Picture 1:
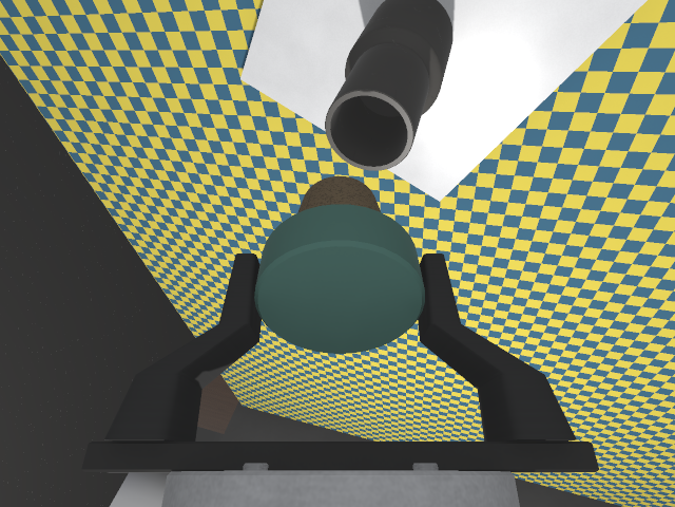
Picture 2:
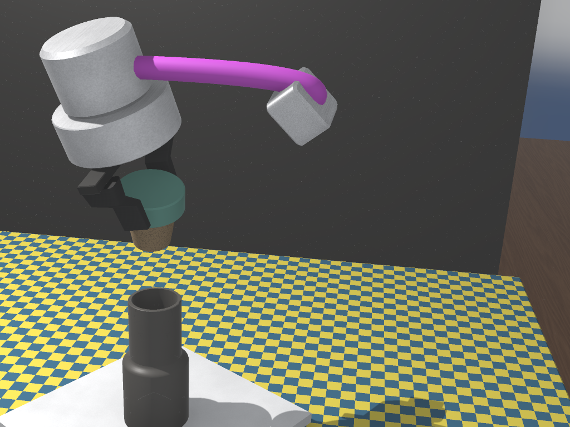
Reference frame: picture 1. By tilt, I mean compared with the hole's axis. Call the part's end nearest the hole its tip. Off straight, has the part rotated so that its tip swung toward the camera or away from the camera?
Away from the camera
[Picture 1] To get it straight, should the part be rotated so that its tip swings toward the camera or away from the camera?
Toward the camera
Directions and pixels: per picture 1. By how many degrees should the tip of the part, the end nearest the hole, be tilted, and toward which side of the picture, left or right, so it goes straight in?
13.7° to the right
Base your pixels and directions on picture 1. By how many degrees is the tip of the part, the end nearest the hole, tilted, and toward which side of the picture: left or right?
13.7° to the left
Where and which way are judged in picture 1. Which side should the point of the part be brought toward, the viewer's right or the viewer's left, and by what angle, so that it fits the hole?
The viewer's right, 13.7°
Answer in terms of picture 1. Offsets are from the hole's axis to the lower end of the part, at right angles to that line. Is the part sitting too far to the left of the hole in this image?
No
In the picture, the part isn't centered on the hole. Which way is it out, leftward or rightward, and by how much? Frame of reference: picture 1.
Rightward, 1 mm
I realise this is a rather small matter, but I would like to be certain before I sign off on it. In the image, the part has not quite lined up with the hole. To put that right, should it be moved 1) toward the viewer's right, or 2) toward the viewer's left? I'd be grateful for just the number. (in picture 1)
2
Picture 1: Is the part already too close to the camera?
No
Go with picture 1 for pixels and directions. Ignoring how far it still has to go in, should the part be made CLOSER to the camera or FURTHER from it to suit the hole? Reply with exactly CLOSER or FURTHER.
CLOSER
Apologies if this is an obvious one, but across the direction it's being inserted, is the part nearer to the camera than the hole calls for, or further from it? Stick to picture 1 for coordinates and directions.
further
